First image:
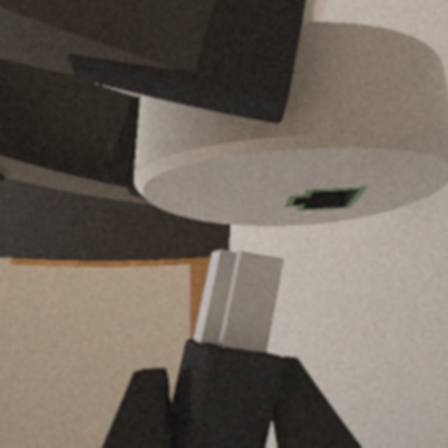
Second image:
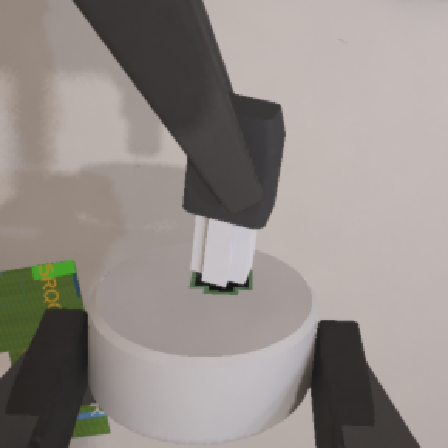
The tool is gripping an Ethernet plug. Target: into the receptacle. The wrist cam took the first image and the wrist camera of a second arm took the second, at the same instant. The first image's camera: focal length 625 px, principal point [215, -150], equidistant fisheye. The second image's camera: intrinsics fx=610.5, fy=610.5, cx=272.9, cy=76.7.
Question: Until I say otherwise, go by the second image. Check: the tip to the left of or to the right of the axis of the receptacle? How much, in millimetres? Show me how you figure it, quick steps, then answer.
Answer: Tip at [221, 268], receptacle at [222, 278]
Gap along the axis ≈ 9.2 mm
Pushed straight in, it lands at [219, 308]
Its miss has a component of 1.0 px to the left
Scale that way ≈ 4.47 px/mm
Offset = 1.0 / 4.47 = 0.2 mm
Final answer: 0.2 mm left
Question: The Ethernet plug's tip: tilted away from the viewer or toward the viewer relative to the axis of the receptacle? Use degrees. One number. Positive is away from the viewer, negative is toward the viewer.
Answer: 10
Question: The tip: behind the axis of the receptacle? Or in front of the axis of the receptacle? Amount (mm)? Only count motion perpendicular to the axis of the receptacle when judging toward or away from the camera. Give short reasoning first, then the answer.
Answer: The second image: tip at [221, 268], receptacle at [222, 278]
The first image: tip at [250, 256], receptacle at [330, 199]
Let g be the gap along the axis, d the offset away from the second image's camera, and s the offset to the right in the second image
s ≈ -0.2 mm
In the second image it looks 2.0 mm out along the axis: 0.88 g + 0.48 d = 2.0
In the first image it looks -12.5 mm across the axis (right is positive): 0.99 d - 0.16 s = -12.5
Solving: g = 9.2 mm, d = -12.7 mm
Final answer: 12.7 mm in front
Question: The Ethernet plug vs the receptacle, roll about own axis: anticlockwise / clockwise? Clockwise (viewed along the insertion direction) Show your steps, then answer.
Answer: Across its tip, its midline runs from [195, 261] to [247, 275]
Matched to the receptacle, that would run from [194, 265] to [248, 271]
So it's rolled about 15° clockwise
Final answer: Clockwise
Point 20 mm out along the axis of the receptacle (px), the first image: [336, 318]
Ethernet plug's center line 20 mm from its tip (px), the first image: [226, 377]
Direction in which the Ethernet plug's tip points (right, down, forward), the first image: [0.19, -0.72, 0.67]
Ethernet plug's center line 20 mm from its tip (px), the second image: [232, 186]
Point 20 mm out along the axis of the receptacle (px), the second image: [227, 197]
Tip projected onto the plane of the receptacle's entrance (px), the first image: [250, 201]
